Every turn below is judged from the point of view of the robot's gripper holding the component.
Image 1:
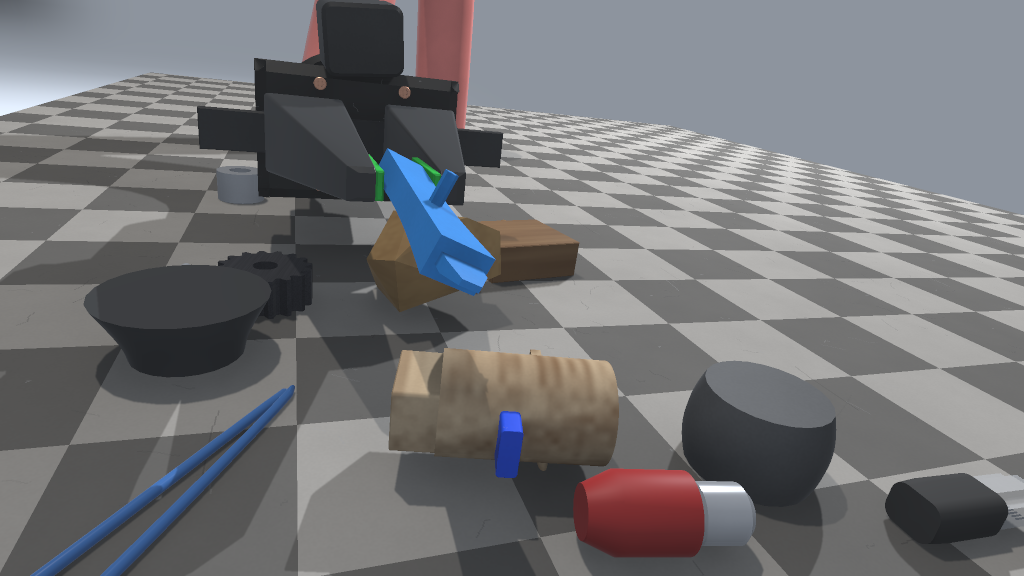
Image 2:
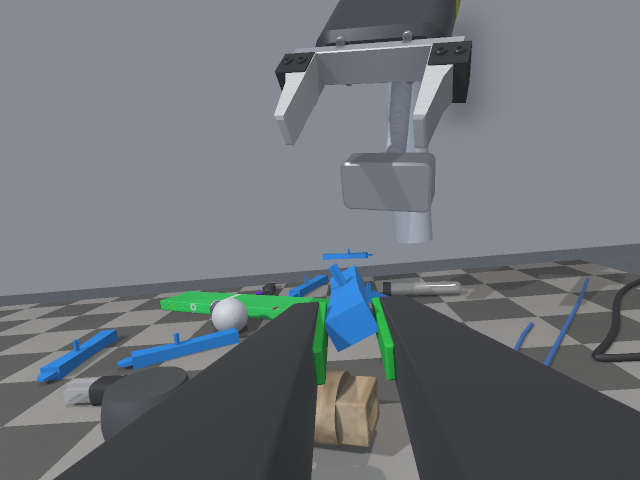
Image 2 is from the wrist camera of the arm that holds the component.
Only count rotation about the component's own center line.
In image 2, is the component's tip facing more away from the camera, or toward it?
Away
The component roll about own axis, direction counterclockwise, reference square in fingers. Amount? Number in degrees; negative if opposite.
23.8
